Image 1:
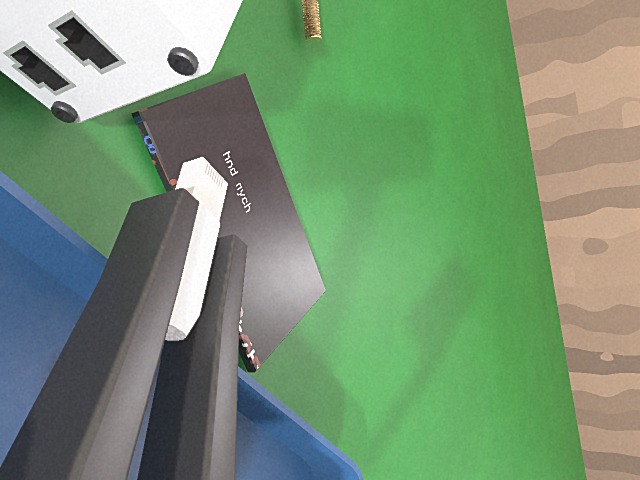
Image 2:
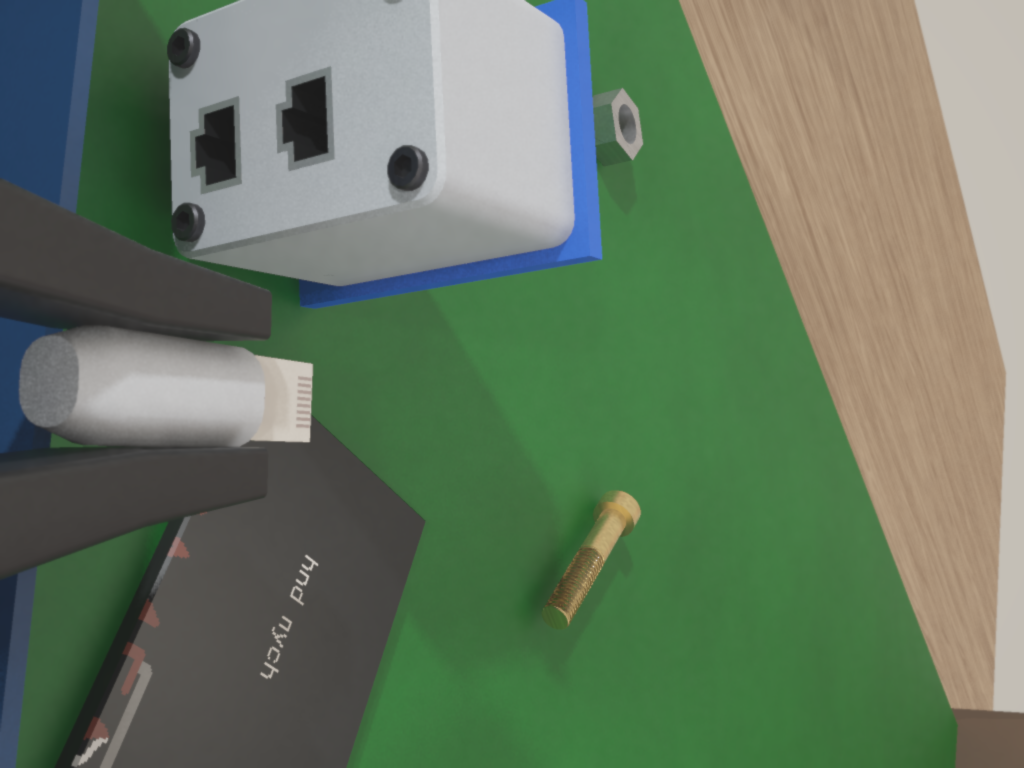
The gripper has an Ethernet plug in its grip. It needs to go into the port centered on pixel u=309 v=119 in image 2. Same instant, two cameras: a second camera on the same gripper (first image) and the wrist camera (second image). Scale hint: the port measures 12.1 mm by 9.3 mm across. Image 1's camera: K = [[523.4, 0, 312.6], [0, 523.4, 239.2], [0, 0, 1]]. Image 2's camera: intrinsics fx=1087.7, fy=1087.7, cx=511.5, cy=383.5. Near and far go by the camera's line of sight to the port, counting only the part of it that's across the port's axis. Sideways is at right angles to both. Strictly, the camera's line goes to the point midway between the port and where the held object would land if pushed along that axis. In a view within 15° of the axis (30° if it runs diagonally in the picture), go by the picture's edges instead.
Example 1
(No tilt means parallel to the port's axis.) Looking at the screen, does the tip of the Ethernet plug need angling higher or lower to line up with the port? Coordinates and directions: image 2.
Higher
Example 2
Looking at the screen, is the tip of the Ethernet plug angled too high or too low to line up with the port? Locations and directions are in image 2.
Too low
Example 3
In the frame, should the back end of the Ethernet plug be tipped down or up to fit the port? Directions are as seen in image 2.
down
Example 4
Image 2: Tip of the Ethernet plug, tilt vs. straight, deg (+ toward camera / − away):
-9.2°
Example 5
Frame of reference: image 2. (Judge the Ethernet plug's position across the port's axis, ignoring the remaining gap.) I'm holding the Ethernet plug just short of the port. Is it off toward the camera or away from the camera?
It's off toward the camera.
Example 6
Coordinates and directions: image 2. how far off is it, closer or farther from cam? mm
closer, 9.4 mm
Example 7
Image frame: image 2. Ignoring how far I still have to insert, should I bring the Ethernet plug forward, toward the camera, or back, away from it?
I should bring it back.
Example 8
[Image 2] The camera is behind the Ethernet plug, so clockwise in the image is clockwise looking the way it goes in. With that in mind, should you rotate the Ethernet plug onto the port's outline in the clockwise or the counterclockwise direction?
Rotate it in the counterclockwise direction.
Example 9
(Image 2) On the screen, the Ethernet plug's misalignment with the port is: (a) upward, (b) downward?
(b) downward
